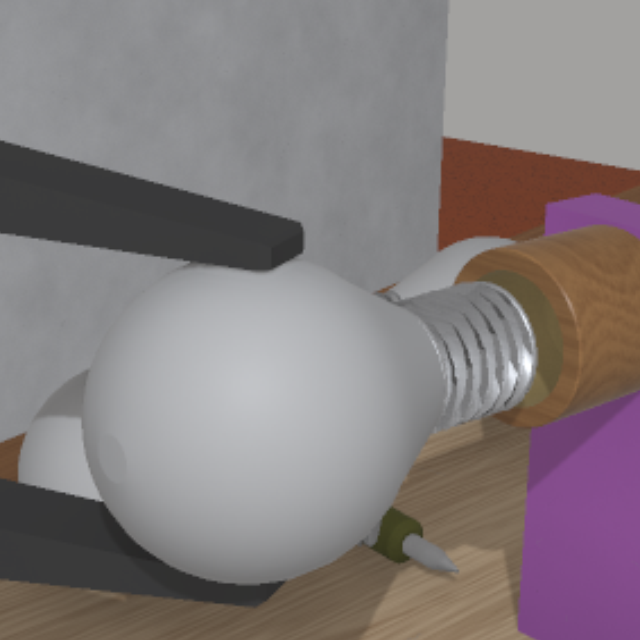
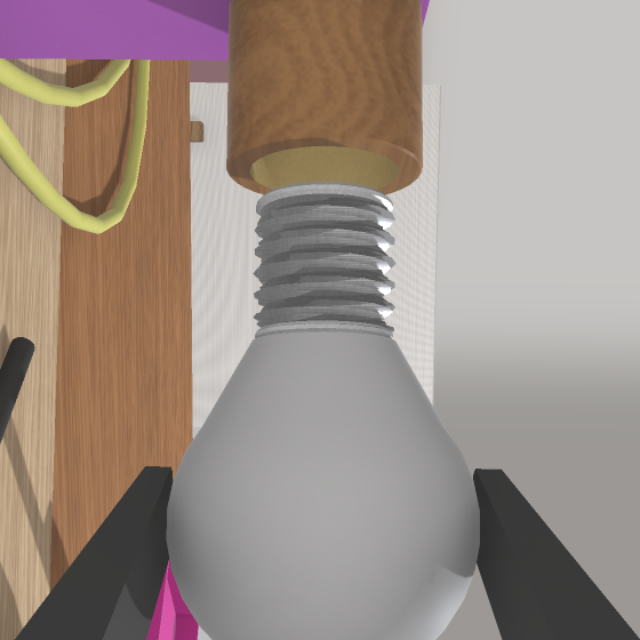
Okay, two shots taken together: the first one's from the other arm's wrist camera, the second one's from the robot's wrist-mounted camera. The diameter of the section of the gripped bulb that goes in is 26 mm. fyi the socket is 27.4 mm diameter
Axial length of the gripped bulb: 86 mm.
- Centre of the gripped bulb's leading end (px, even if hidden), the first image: (491, 344)
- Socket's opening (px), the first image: (510, 339)
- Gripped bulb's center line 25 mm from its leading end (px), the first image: (397, 372)
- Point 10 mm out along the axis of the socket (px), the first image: (475, 349)
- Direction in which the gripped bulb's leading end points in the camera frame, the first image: [0.69, -0.19, 0.70]
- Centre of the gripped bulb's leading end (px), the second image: (324, 202)
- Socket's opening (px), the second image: (324, 173)
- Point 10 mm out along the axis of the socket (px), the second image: (324, 226)
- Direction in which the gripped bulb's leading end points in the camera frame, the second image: [0.01, -1.00, 0.10]
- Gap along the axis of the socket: 5.5 mm
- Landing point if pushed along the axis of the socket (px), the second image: (325, 173)
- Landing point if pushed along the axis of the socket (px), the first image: (510, 338)
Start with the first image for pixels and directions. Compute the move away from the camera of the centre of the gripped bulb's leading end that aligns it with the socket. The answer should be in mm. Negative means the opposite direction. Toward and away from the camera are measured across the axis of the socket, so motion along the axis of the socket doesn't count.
0.1
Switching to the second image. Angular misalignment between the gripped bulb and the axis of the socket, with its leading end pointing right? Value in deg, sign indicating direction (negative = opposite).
0
